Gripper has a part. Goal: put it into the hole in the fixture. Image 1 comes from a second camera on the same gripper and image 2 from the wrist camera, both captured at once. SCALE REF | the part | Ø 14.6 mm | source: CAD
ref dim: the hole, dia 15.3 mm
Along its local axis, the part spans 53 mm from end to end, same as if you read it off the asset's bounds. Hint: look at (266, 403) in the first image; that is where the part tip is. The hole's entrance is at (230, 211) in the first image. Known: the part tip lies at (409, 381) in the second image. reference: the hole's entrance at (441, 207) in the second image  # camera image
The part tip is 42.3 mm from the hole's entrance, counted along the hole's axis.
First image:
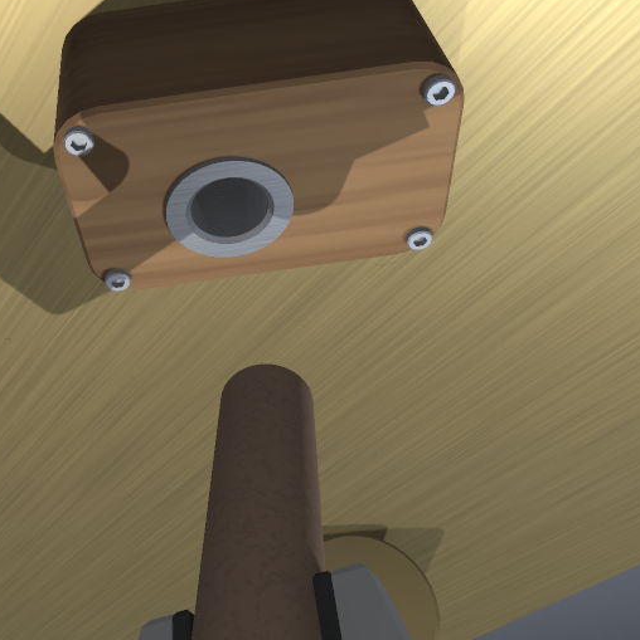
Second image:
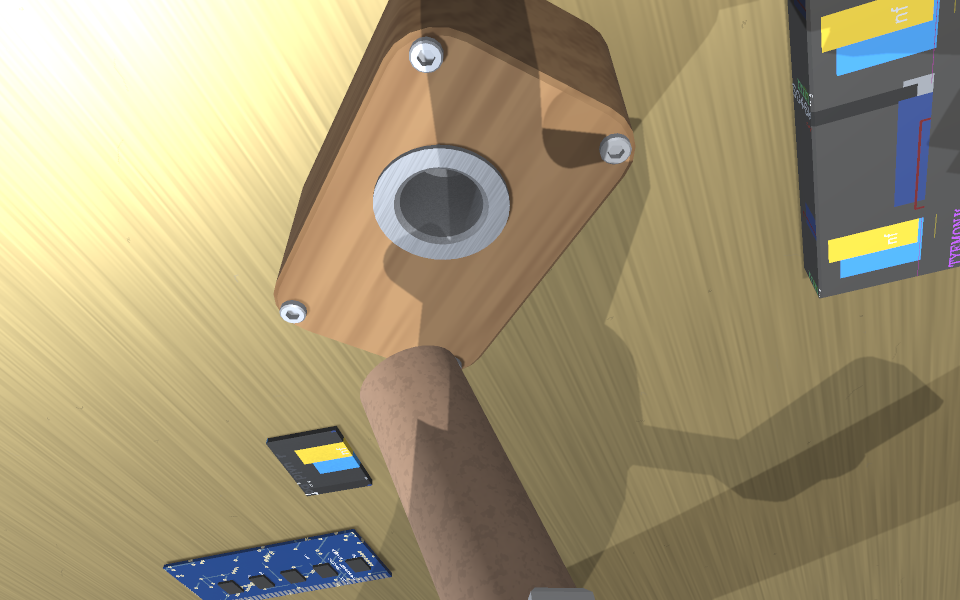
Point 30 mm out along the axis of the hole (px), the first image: (250, 331)
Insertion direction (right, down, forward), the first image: [-0.09, -0.71, 0.70]
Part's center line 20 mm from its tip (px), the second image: (464, 500)
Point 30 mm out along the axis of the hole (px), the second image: (435, 323)
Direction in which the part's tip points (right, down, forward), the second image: [-0.40, -0.67, 0.62]
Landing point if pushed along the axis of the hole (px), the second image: (423, 204)
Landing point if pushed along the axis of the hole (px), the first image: (235, 223)
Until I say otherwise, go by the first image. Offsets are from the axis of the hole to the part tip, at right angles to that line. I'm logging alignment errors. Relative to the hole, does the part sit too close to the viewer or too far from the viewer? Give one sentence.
It sits too far from the viewer.
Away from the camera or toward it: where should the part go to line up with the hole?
Toward it
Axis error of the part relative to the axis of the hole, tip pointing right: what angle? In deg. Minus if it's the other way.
+6.5
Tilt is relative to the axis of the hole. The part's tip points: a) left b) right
b
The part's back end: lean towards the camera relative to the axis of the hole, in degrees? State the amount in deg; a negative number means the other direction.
+22.5
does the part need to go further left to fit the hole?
yes
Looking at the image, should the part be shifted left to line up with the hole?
Yes
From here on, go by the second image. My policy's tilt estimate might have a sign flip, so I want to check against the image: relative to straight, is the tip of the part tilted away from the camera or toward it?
The tip is tilted toward the camera.
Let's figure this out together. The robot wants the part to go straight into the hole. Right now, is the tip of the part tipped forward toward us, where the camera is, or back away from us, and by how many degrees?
Forward toward us, 1.6 degrees.
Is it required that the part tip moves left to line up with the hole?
No
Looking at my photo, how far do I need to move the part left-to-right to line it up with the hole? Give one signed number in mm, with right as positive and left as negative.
+3.2 mm
